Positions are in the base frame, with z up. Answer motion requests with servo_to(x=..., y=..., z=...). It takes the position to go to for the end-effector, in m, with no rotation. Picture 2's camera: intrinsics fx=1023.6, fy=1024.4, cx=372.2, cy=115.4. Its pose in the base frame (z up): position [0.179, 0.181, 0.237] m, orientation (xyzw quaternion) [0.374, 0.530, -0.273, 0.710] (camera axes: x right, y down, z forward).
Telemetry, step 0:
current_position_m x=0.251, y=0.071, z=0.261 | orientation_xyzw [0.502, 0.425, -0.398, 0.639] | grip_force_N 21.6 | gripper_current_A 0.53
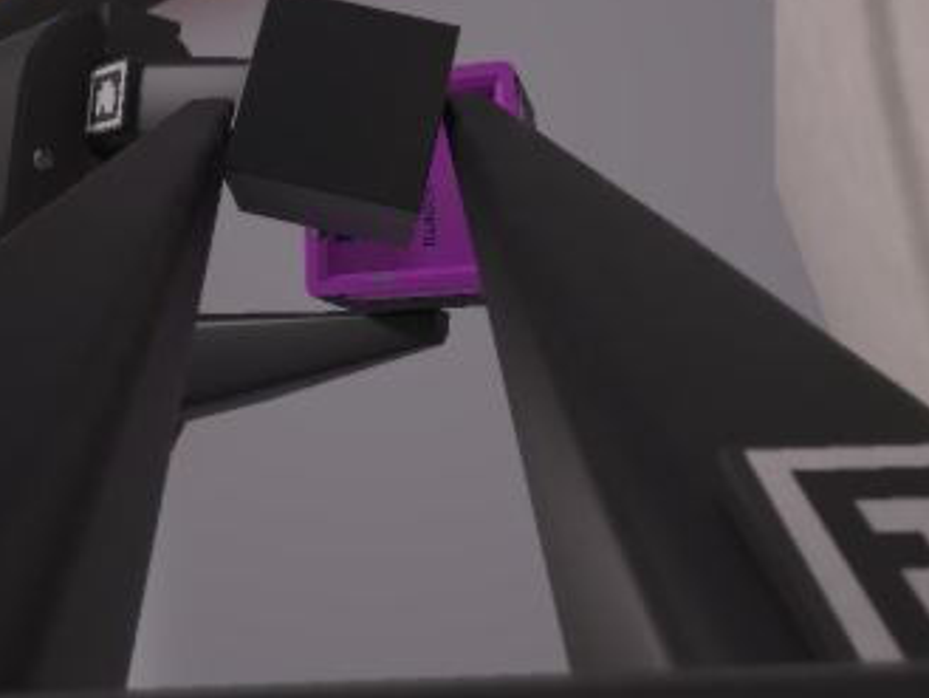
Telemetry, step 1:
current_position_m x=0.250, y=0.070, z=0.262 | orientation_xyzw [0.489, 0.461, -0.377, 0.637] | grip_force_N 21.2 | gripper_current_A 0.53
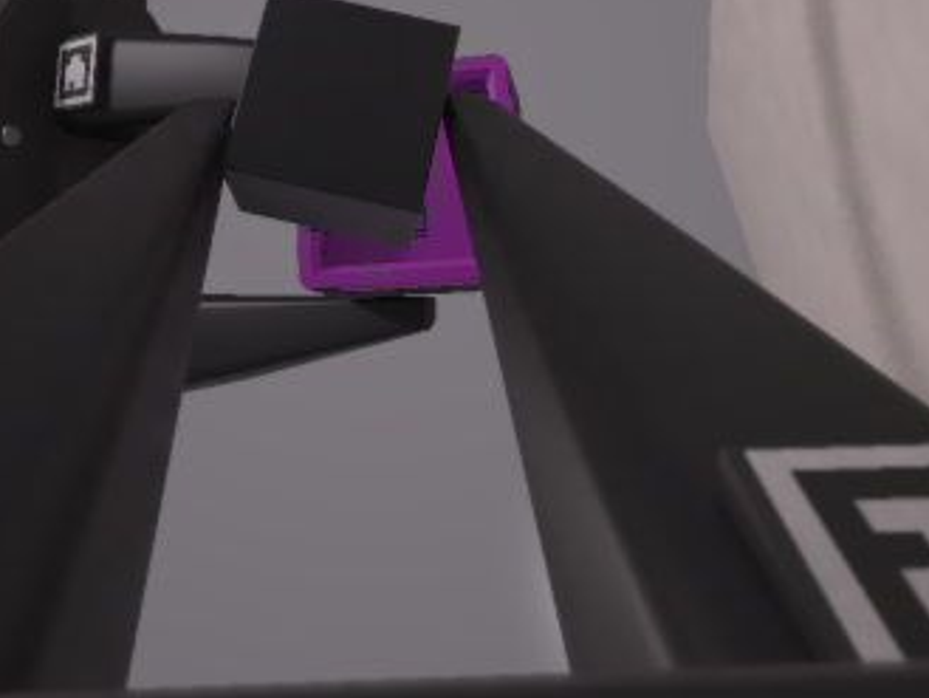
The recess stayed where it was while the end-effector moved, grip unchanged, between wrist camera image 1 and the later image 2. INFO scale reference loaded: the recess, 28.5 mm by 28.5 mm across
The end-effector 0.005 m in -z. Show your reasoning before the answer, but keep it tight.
Now at x=0.250, y=0.070, z=0.262
Move by x=0.000, y=0.000, z=-0.005
x: 0.250 + 0.000 = 0.250
y: 0.070 + 0.000 = 0.070
z: 0.262 - 0.005 = 0.257
Final answer: servo_to(x=0.250, y=0.070, z=0.257)
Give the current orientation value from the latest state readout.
[0.489, 0.461, -0.377, 0.637]
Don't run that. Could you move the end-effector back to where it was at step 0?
servo_to(x=0.251, y=0.071, z=0.261)
